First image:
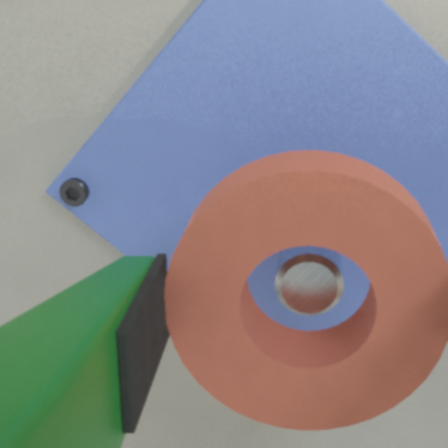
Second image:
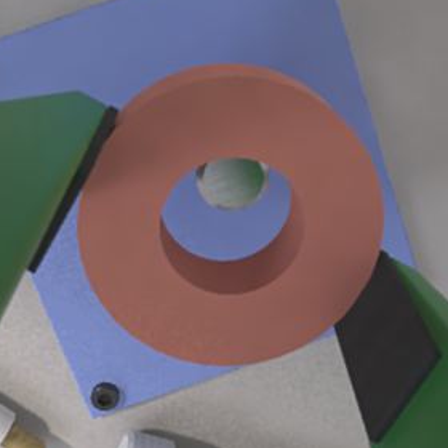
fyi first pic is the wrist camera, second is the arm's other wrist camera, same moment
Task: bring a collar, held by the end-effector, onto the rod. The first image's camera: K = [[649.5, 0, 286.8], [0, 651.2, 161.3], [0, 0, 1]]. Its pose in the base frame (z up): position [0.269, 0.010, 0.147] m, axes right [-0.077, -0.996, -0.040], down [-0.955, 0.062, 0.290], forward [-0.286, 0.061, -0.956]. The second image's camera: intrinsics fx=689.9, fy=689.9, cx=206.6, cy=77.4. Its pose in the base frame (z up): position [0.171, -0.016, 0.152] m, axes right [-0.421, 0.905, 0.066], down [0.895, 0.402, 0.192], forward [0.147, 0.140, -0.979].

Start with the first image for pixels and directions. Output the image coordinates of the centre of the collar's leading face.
(308, 275)

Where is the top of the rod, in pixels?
(309, 288)

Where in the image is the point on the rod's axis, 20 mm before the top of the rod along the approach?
(308, 342)

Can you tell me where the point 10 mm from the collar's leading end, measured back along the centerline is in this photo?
(308, 300)

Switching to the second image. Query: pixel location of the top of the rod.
(233, 178)

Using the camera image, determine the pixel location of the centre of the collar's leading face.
(225, 199)

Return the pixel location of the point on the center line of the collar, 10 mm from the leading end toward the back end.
(230, 220)

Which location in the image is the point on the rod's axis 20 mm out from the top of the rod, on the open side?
(246, 219)

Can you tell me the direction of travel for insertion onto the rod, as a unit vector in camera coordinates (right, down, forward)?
[-0.07, -0.19, 0.98]

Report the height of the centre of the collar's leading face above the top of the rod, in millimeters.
2 mm

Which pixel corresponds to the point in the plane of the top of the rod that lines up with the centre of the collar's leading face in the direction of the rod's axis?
(224, 195)

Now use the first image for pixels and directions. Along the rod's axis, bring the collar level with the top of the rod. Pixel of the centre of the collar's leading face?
(308, 271)

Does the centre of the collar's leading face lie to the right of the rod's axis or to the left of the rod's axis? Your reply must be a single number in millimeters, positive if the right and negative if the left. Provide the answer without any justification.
0

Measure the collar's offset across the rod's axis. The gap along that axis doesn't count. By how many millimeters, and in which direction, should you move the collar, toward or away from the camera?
4 mm away from the camera

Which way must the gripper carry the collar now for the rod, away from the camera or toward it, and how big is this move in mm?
Away from the camera, 4 mm.
